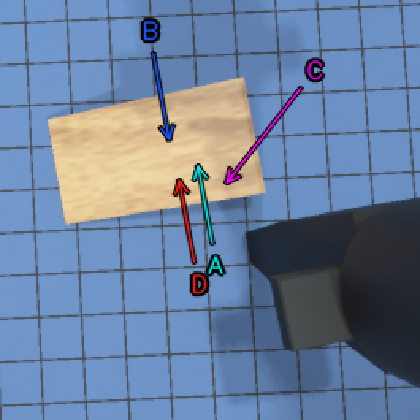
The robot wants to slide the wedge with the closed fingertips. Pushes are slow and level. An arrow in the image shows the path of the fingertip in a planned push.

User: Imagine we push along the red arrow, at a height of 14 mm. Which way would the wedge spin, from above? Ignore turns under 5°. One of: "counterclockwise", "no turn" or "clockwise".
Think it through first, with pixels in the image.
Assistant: The push goes from (194, 262) to (179, 180).
In the image, it goes mostly up.
The center of mass is at (172, 151).
The push's line passes through the center of mass.
Pushing up, through the center of mass, slides it with almost no turn.
Answer: no turn
